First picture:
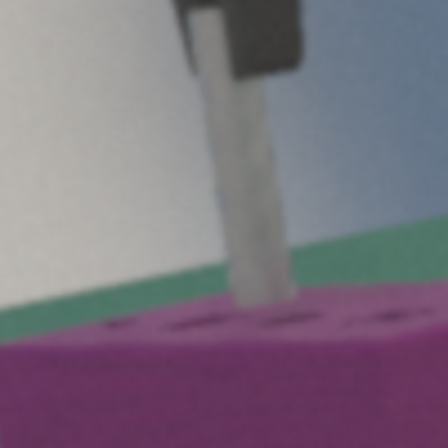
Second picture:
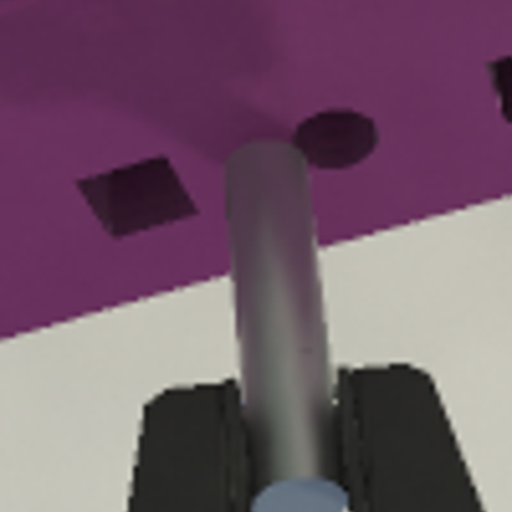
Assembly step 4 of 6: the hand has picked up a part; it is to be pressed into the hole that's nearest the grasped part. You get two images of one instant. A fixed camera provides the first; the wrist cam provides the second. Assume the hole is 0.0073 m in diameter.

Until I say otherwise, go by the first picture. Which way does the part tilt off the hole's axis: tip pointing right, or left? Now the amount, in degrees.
0°
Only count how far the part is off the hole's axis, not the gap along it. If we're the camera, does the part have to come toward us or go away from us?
toward us
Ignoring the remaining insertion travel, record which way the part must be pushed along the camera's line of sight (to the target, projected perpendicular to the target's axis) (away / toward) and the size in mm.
Toward, 6 mm
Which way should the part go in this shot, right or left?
It should go right.
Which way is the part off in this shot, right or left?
It's off to the left.
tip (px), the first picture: (265, 301)
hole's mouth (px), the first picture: (292, 319)
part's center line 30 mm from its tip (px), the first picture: (223, 36)
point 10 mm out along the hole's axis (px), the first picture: (277, 229)
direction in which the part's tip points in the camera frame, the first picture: [0.15, 0.99, 0.06]
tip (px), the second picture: (265, 169)
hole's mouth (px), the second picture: (335, 139)
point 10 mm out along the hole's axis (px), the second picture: (347, 230)
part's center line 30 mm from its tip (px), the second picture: (296, 469)
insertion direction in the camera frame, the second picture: [-0.12, -0.81, 0.57]
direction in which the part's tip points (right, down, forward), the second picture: [-0.12, -0.81, 0.57]
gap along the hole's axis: 2 mm
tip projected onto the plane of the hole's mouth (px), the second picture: (263, 152)
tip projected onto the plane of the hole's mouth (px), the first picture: (268, 318)
